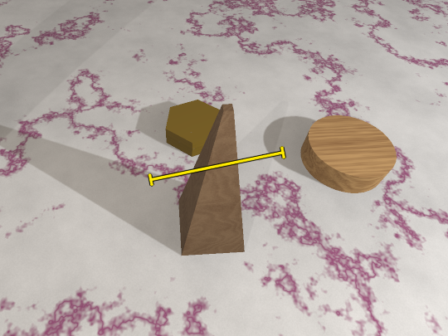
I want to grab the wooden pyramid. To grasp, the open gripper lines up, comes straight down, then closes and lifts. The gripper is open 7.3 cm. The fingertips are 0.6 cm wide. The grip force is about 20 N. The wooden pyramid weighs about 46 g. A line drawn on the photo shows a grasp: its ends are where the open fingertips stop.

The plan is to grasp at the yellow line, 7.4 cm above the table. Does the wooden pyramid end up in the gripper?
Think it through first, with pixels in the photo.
Open fingertips: (150, 179) and (282, 152)
Way in: clear.
The fingers overlap it by 3.6 cm from their tips.
Width at the pads: 1.7 cm
Once gripped, the pads press on it about 15° from head-on.
Weight: about 46 g
Center of mass: (213, 202), 0.4 cm horizontally from the middle of where it's gripped
The pads can hold that.
Answer: Yes
